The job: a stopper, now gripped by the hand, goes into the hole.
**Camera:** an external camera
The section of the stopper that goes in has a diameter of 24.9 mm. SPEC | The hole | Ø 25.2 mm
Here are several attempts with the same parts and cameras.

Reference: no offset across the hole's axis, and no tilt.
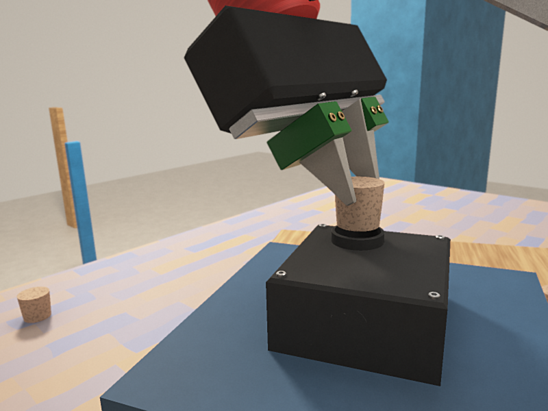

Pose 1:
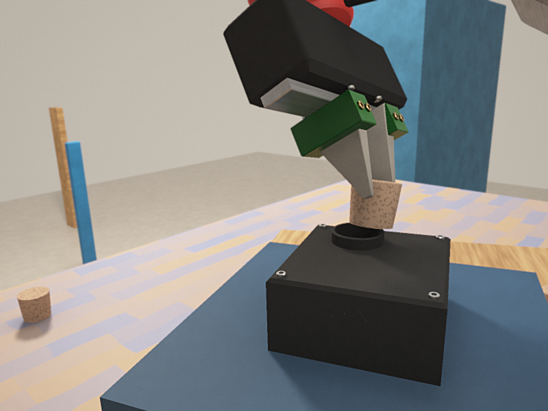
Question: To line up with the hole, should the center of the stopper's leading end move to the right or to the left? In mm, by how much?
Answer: Left, 6.9 mm

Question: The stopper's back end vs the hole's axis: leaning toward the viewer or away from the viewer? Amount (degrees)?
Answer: Away, 10°
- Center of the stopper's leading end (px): [370, 224]
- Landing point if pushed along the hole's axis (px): [370, 232]

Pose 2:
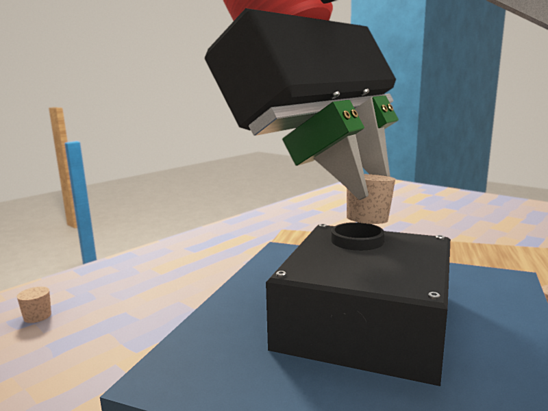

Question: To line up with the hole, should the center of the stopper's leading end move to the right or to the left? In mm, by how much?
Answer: Left, 4.9 mm

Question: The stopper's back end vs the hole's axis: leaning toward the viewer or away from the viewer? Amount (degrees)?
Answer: Away, 5°
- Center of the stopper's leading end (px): [367, 219]
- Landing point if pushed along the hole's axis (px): [366, 225]
